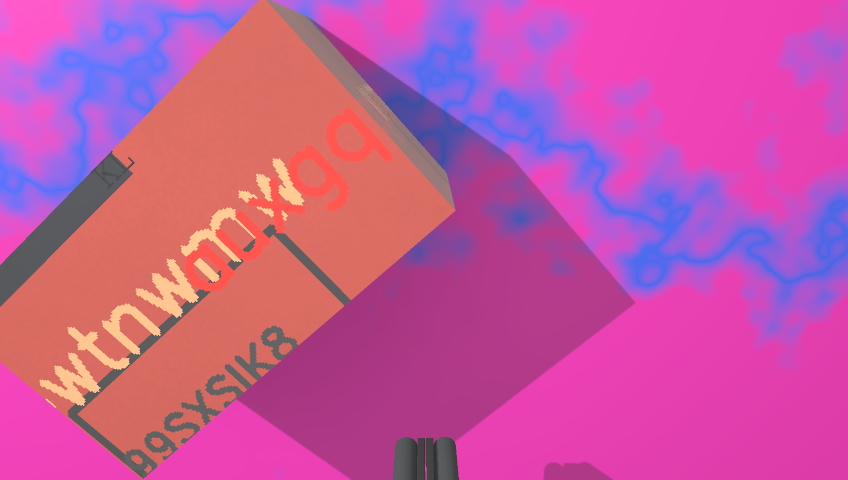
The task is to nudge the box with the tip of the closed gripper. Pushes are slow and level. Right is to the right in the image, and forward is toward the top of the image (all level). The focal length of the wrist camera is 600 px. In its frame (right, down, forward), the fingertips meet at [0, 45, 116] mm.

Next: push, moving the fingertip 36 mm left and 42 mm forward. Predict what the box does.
It slides along with almost no turn.

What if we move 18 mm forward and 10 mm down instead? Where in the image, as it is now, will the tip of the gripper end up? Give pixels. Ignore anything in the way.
[425, 364]

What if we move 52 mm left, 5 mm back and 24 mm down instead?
[202, 425]
